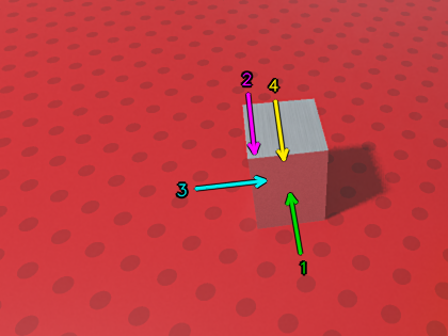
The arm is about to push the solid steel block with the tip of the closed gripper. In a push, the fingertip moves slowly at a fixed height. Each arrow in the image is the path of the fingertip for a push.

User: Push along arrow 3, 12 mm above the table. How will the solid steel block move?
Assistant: It slides along with almost no turn.
